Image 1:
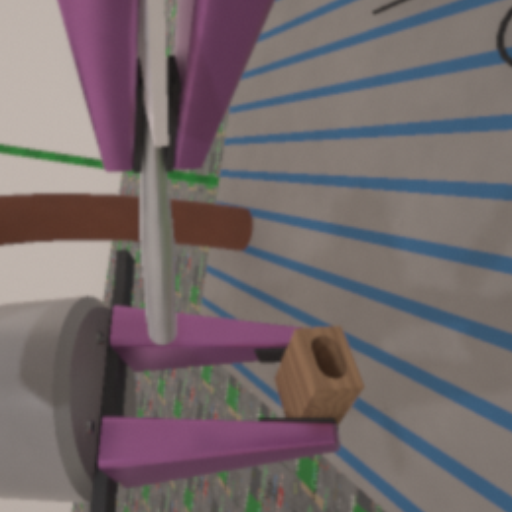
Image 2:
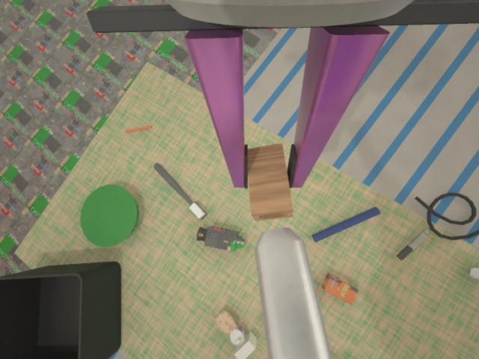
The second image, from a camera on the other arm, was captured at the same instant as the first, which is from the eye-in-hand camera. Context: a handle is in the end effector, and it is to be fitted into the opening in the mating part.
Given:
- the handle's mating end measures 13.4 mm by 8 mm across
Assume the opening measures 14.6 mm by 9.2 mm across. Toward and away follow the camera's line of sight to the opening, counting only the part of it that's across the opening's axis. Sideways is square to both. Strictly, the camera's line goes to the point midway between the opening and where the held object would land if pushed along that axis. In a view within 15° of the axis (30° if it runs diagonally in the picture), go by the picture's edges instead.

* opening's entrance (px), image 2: (272, 215)
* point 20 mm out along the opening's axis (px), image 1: (345, 325)
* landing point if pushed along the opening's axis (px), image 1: (158, 359)
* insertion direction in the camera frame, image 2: [-0.06, -0.91, 0.41]
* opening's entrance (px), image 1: (328, 356)
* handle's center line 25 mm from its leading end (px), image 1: (158, 281)
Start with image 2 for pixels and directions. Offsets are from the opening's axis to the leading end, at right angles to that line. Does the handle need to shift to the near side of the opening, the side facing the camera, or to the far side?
far
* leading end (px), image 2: (276, 231)
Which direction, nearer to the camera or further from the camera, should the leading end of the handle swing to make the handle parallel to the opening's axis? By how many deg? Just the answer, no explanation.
nearer, 4.0°
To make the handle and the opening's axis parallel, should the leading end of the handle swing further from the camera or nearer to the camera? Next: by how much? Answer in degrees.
nearer, 4.0°
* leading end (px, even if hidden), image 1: (161, 331)
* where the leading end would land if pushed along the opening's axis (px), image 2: (268, 170)
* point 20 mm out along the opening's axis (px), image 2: (277, 255)
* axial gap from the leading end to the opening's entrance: 1.84 cm
